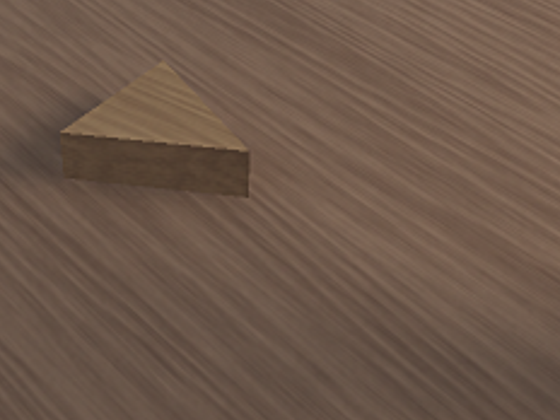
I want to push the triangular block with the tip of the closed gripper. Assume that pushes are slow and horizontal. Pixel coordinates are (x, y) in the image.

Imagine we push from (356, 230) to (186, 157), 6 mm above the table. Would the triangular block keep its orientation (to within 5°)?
Yes.
